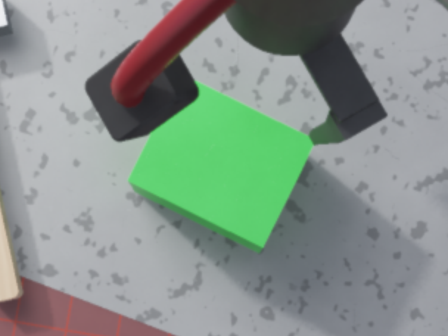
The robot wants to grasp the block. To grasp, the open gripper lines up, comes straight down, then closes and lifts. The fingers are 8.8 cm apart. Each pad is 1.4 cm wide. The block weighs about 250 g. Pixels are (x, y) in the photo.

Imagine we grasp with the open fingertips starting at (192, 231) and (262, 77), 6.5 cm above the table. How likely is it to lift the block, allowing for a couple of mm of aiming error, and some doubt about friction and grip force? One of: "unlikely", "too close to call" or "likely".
unlikely
